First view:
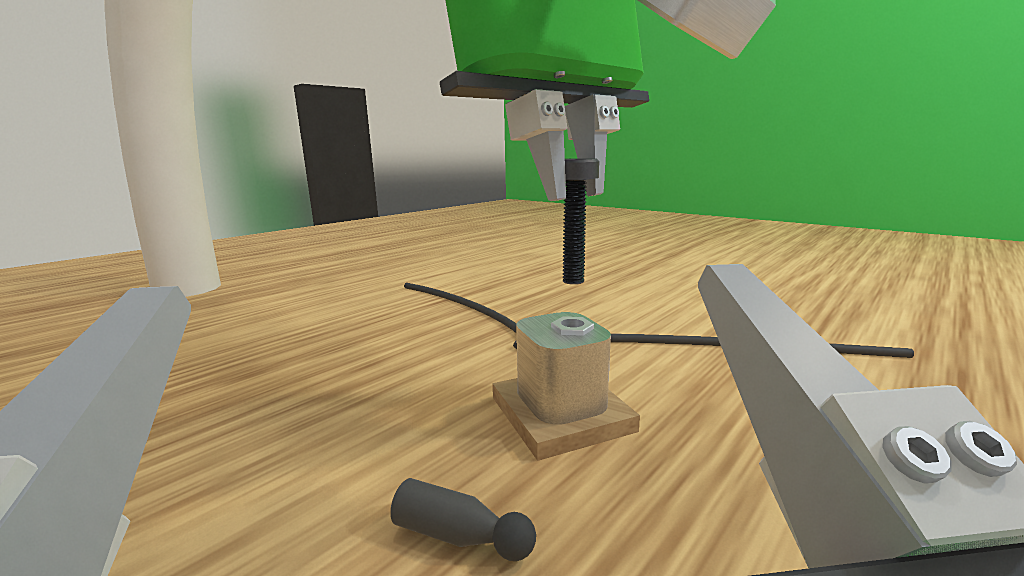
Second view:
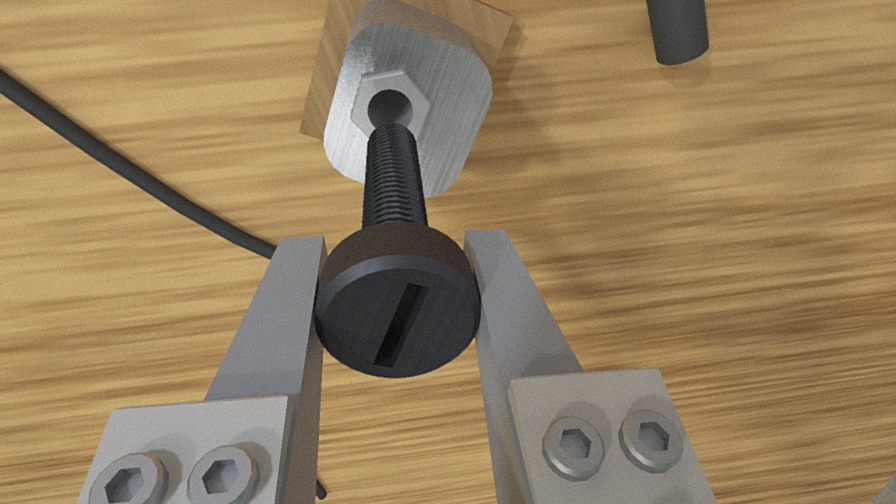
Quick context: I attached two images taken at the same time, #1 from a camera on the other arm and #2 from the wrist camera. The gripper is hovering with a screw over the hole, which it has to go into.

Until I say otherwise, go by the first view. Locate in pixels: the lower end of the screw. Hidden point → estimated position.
(573, 281)
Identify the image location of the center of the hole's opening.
(572, 323)
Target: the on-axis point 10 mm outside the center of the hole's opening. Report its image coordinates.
(572, 305)
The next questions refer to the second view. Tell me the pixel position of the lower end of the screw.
(391, 145)
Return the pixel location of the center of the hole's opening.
(390, 112)
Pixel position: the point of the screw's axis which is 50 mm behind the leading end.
(397, 271)
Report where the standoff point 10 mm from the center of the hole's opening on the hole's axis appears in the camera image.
(391, 124)
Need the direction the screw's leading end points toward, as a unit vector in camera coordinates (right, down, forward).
[-0.12, -0.57, 0.82]
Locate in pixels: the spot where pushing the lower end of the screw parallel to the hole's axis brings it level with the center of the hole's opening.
(390, 112)
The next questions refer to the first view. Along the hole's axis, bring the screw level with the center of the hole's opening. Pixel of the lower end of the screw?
(572, 323)
